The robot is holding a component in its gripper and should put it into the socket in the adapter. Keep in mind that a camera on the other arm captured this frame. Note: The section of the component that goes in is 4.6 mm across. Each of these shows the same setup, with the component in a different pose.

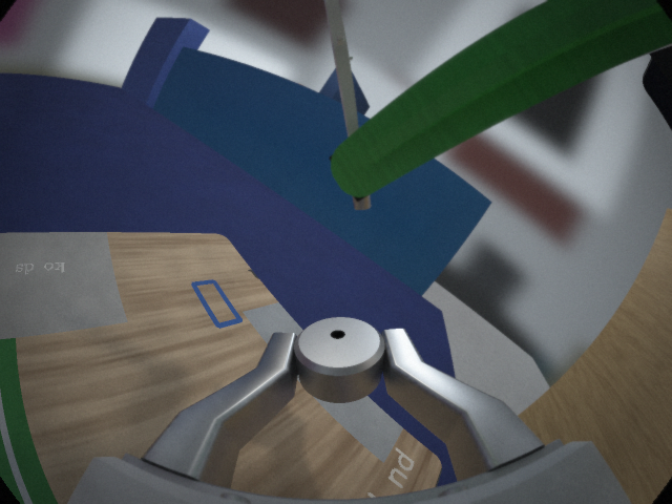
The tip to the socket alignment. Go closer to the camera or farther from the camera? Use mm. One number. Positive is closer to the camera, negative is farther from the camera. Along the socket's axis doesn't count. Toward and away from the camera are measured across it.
-5.2
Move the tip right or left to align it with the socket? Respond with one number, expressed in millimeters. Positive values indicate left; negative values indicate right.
8.0
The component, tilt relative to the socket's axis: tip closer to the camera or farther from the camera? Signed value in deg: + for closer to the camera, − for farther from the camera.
-10

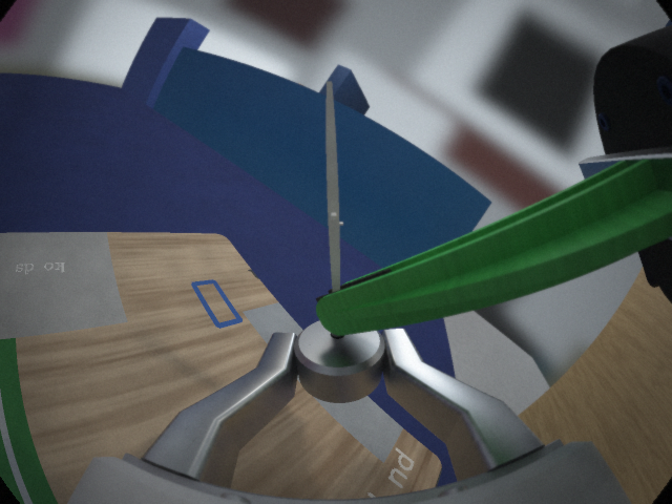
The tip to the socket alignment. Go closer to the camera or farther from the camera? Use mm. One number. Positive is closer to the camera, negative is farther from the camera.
0.0
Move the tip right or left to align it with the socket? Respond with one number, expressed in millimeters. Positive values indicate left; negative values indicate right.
0.0
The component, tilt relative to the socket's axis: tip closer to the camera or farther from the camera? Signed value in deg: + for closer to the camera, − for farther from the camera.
0

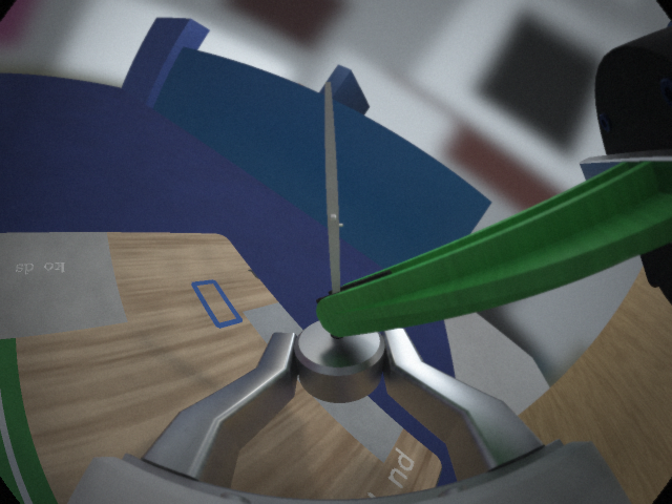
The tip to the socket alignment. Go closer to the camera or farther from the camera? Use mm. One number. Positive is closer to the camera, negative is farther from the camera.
-0.1
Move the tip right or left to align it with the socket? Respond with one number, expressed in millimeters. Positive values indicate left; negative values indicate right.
0.1
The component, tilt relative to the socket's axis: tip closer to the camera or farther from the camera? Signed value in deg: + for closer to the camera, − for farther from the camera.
0

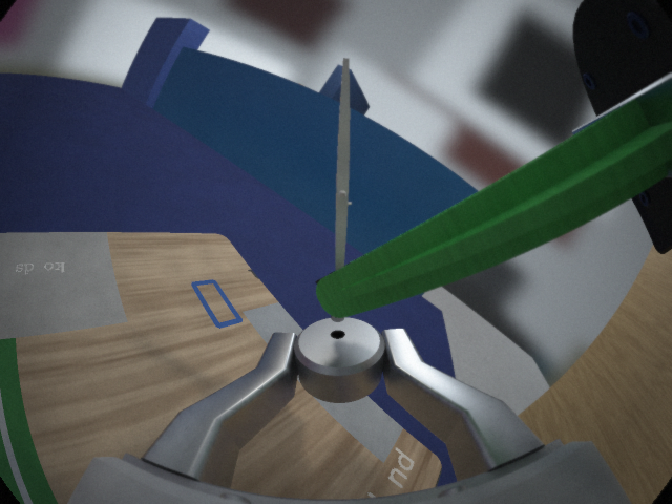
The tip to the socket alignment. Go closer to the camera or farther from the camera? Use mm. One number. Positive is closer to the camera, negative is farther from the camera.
0.0
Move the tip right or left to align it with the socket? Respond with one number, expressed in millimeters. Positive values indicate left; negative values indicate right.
0.1
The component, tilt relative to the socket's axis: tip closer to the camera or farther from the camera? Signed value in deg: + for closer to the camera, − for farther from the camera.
-2

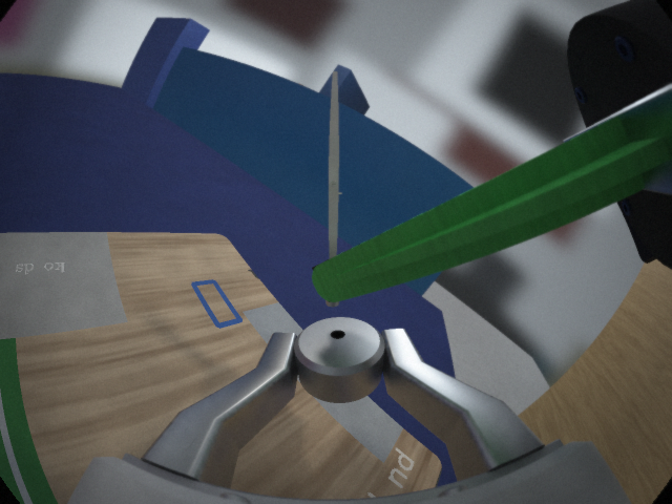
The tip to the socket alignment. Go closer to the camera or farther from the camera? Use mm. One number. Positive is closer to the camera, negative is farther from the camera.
6.8
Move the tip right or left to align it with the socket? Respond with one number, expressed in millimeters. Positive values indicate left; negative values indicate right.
-1.4
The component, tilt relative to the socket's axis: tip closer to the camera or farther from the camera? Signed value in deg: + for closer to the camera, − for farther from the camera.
4

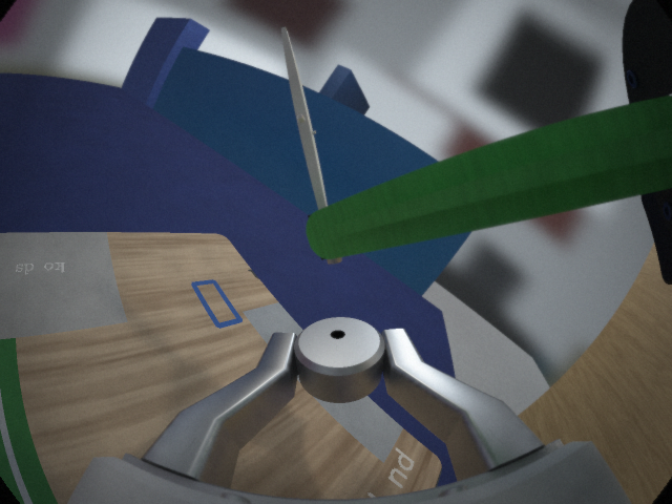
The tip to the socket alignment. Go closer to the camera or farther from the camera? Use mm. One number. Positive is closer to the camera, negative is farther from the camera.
-1.6
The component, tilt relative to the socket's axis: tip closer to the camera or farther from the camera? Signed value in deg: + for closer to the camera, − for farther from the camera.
8

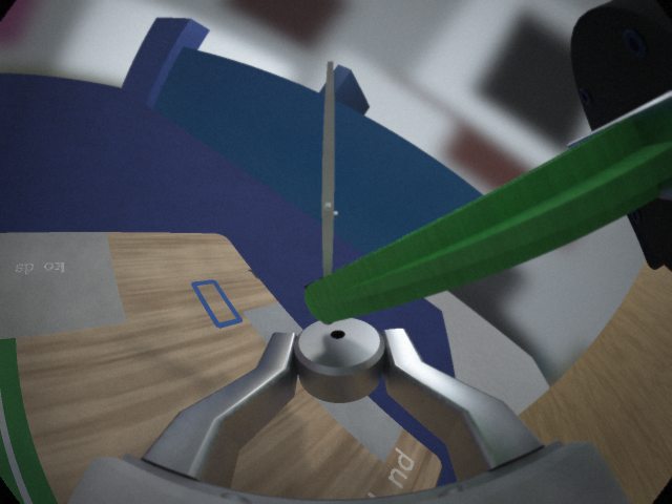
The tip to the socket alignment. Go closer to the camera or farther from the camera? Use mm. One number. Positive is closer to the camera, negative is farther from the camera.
2.3
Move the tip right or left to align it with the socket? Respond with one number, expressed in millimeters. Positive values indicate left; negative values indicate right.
-3.3
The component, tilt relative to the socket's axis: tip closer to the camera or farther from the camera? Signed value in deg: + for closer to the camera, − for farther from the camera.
-7

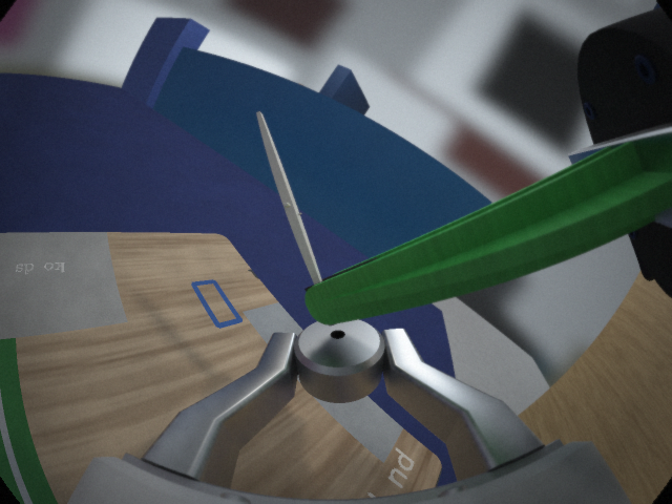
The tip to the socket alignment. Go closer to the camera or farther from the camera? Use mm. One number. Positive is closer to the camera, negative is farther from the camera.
0.7
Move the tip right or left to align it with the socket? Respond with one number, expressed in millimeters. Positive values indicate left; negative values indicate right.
-1.2
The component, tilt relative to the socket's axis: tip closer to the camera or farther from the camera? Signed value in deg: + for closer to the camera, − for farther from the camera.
15
